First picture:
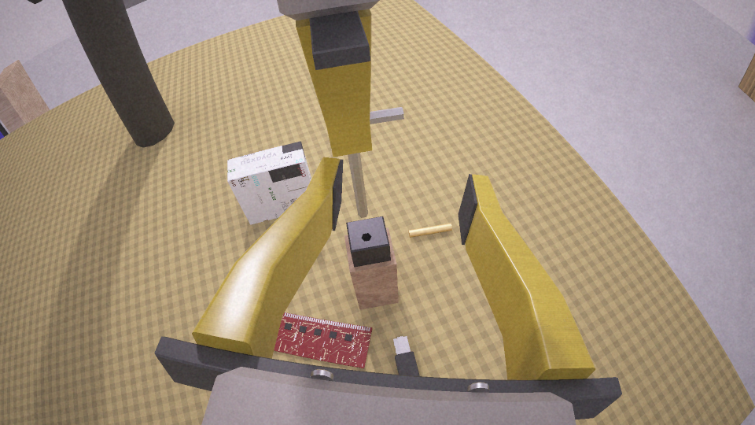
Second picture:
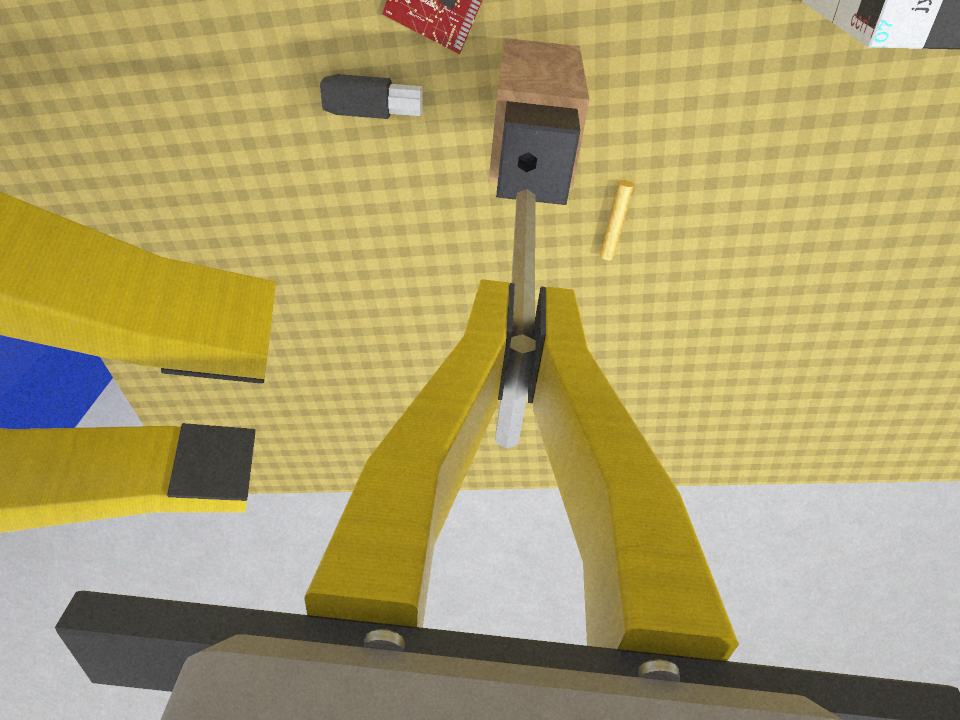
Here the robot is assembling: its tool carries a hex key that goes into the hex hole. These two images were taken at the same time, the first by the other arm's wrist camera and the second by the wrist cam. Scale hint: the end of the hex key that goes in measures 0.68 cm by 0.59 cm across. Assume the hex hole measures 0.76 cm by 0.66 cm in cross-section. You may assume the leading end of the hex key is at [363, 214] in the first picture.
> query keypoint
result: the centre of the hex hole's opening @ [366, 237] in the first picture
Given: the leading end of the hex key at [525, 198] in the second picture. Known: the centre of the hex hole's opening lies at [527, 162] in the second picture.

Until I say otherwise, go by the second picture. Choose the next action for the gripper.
It's lined up and straight, so slide it straight in.
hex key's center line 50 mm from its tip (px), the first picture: [355, 161]
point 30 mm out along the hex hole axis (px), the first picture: [362, 212]
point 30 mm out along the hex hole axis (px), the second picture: [526, 200]
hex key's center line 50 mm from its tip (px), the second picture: [522, 284]
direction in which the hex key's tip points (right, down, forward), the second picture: [0.07, -0.64, 0.76]
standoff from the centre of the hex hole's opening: 28 mm
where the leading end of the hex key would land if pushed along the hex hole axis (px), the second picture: [526, 163]
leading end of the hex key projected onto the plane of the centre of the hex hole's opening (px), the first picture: [366, 237]
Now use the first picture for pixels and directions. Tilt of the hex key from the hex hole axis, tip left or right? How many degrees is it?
0°
